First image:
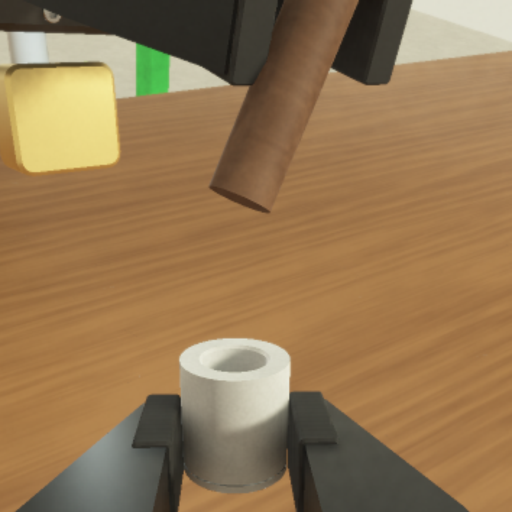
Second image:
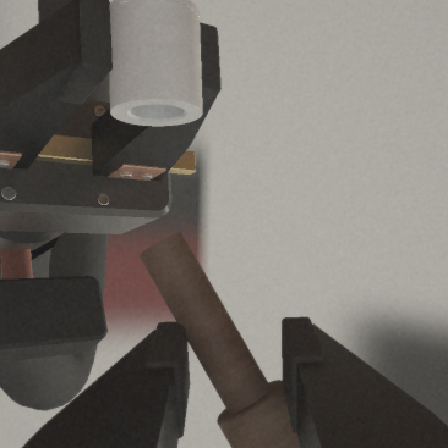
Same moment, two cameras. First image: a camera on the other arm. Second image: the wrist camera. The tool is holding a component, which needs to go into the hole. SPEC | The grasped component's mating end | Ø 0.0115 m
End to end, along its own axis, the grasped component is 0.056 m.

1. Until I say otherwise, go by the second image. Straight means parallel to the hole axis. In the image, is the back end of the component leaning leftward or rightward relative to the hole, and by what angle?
Rightward, 28°

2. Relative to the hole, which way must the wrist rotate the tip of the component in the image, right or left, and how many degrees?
Right, 28 degrees

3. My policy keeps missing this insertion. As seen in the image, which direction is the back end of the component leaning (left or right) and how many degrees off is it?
Right, 28 degrees

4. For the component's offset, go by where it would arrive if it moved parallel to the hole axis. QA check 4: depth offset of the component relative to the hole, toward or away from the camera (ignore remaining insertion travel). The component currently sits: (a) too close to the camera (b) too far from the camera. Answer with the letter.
b

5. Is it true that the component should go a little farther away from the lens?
No

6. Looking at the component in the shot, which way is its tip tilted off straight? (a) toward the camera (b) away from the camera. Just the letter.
b

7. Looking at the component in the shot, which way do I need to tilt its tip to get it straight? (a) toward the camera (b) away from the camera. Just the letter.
a
